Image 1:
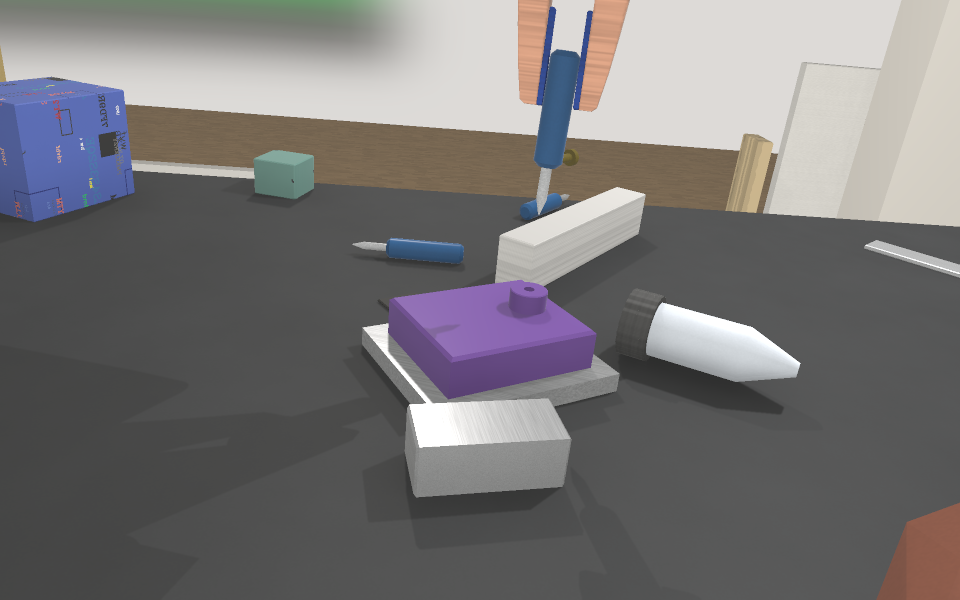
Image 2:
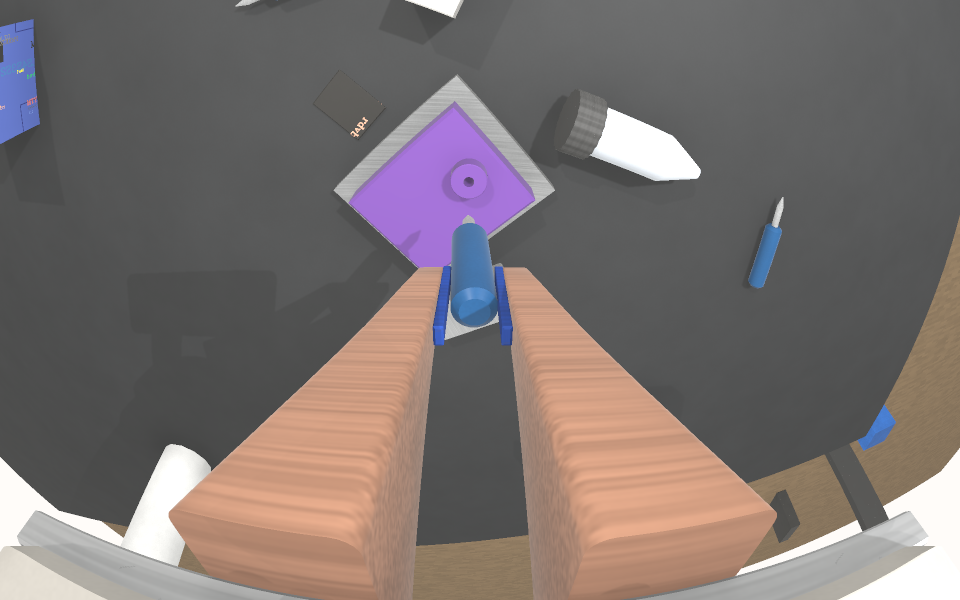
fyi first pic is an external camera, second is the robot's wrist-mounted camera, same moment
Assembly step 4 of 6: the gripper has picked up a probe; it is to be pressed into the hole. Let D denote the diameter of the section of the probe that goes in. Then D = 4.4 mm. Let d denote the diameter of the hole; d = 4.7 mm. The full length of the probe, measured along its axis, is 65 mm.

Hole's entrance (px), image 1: (529, 289)
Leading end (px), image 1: (538, 214)
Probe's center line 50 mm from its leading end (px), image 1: (559, 90)
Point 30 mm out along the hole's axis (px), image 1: (537, 223)
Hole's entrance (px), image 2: (468, 182)
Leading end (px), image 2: (468, 215)
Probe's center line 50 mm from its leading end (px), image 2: (472, 281)
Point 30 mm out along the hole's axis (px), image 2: (467, 209)
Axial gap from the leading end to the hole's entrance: 34.2 mm
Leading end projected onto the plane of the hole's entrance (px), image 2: (469, 183)
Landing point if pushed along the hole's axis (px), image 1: (529, 289)
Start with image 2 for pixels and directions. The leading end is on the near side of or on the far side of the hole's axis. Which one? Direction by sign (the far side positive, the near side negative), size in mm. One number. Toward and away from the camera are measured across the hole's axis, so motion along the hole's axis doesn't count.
0.6
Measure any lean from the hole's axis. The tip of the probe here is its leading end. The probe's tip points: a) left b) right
a
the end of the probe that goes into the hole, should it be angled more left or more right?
right
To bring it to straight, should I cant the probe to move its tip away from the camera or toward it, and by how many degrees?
Tip toward the camera, 4°
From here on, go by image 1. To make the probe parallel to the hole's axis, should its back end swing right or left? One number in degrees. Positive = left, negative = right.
2
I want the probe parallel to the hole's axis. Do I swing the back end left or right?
Left
